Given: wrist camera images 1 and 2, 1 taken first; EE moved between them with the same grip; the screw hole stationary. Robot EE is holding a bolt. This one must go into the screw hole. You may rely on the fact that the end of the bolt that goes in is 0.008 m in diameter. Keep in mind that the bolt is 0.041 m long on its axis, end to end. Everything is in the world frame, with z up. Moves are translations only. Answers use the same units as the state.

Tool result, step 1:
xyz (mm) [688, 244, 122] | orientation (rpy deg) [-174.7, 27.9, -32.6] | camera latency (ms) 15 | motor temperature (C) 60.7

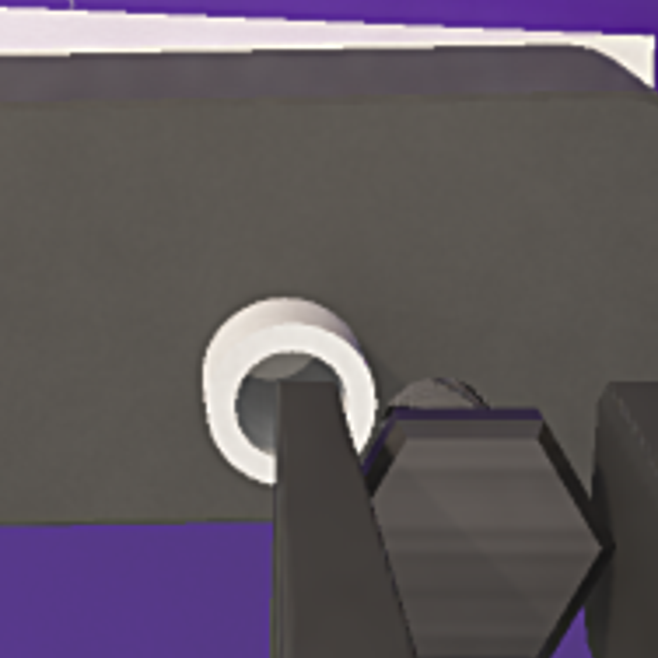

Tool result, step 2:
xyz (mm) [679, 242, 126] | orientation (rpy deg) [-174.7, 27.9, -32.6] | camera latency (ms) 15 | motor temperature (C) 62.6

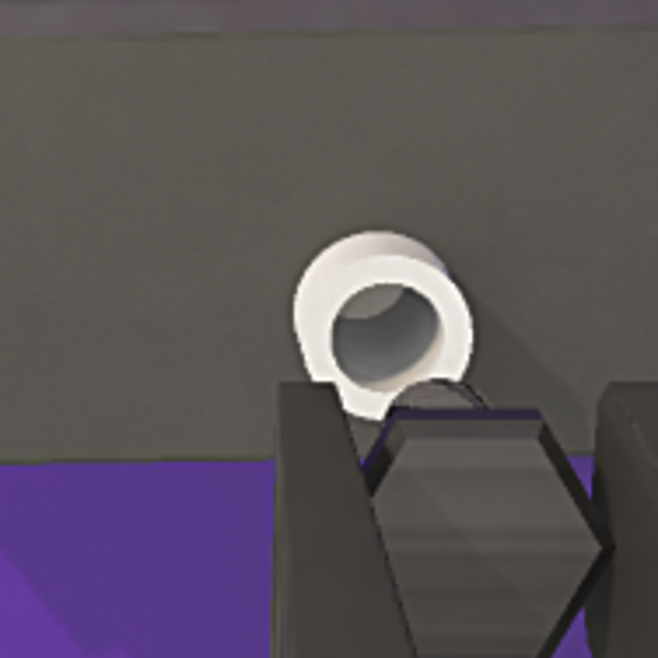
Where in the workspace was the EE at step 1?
[688, 244, 122]
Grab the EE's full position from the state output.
[679, 242, 126]
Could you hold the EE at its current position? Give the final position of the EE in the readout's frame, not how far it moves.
[679, 242, 126]
